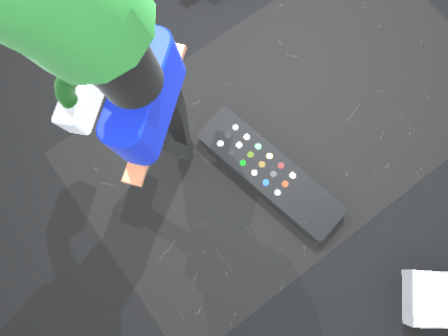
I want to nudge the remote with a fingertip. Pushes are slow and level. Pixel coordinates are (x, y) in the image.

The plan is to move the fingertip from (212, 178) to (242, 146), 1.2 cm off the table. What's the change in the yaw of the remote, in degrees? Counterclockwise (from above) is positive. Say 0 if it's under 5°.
-21
